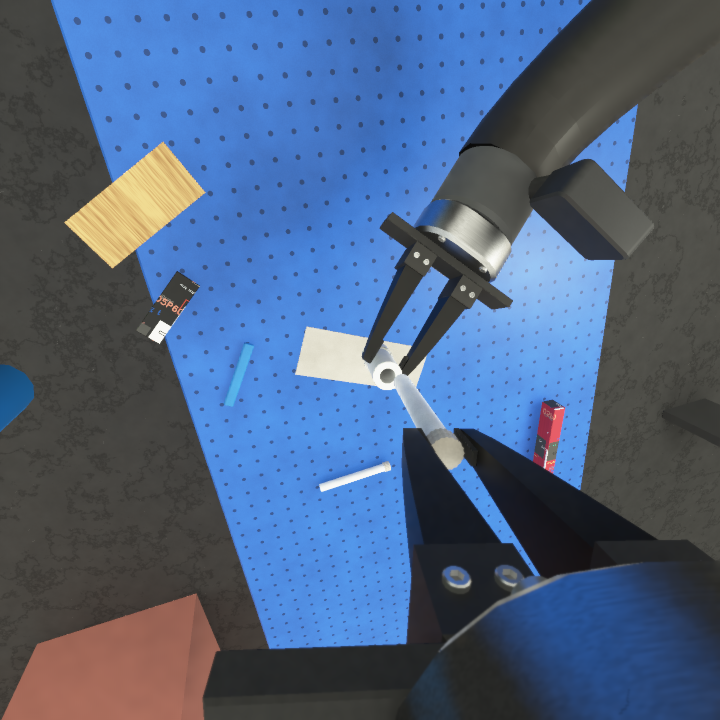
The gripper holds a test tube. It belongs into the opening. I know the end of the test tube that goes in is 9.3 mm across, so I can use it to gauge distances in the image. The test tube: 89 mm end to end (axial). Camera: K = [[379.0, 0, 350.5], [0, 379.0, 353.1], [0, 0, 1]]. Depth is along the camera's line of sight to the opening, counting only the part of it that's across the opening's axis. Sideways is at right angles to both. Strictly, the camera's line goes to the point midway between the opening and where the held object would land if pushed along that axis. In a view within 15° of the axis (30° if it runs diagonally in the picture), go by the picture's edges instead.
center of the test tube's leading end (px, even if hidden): (401, 381)
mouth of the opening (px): (387, 376)
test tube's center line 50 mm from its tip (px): (420, 412)
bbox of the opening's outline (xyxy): [379, 368, 395, 383]
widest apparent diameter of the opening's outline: 16 px
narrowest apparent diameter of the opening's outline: 15 px
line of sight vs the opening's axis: 18 degrees
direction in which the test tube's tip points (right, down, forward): [-0.03, -0.19, 0.98]
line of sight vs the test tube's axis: 18 degrees
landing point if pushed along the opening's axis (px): (393, 368)
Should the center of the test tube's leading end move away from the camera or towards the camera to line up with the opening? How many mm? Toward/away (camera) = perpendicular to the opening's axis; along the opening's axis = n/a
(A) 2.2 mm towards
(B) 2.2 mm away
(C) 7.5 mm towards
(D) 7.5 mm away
B
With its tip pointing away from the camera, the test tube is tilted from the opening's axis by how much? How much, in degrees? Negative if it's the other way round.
2
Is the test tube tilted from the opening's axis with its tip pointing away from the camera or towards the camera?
away
